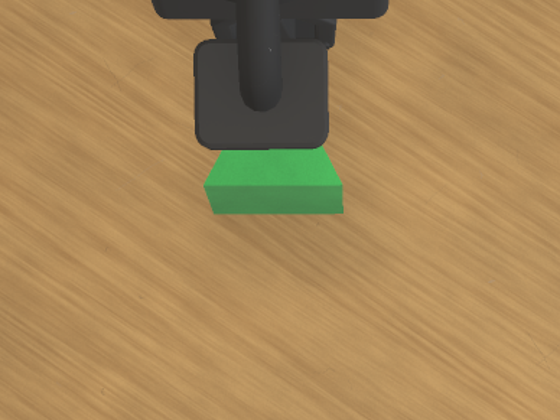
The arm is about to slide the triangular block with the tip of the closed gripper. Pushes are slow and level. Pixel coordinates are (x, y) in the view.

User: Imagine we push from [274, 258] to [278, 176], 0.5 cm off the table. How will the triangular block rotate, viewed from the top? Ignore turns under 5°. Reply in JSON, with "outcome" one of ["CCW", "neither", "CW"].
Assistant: {"outcome": "neither"}

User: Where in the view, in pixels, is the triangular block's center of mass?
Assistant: [276, 156]

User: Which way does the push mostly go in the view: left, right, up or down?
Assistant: up
